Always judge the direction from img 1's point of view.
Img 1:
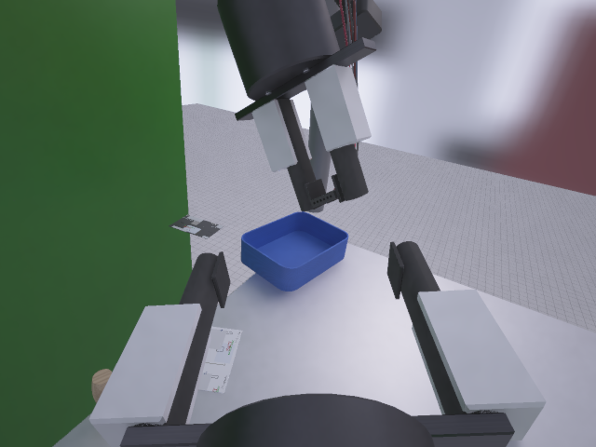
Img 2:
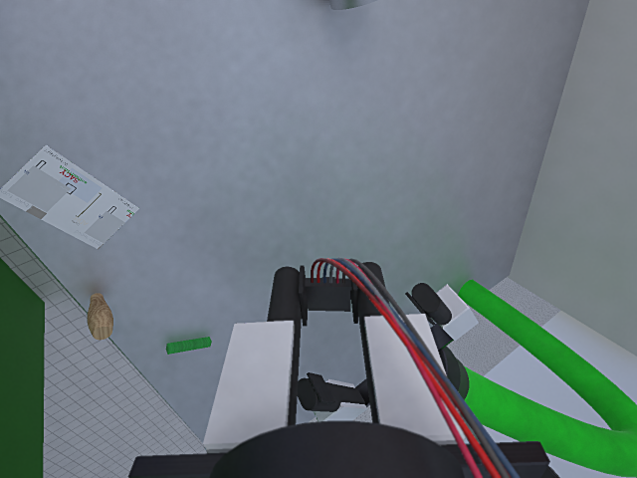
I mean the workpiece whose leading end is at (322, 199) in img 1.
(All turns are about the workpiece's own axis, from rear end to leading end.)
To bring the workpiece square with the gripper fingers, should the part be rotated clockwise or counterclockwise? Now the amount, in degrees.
5.8° clockwise

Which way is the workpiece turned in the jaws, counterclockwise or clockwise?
Counterclockwise
